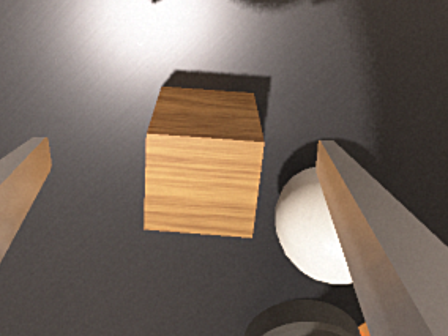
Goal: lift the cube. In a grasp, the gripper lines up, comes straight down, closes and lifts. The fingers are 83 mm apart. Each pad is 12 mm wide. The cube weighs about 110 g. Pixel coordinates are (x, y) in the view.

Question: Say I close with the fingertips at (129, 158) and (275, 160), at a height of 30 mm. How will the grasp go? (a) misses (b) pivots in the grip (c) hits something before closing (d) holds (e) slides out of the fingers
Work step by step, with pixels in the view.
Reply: Way in: clear.
The fingers overlap it by 27 mm from their tips.
Width at the pads: 57 mm
Once gripped, the pads press on it head-on.
Weight: about 110 g
Center of mass: (203, 156), 2 mm horizontally from the middle of where it's gripped
The pads can hold that.
Answer: d
